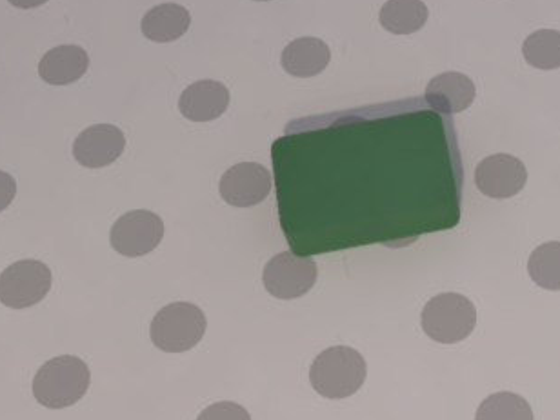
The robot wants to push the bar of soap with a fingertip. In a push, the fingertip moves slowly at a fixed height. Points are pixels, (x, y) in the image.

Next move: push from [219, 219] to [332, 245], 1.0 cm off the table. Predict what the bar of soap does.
It slides, and turns counterclockwise by about 20° (seen from above).

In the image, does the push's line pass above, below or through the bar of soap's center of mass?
Below it

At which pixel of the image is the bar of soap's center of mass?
[366, 182]

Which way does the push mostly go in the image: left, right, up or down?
right
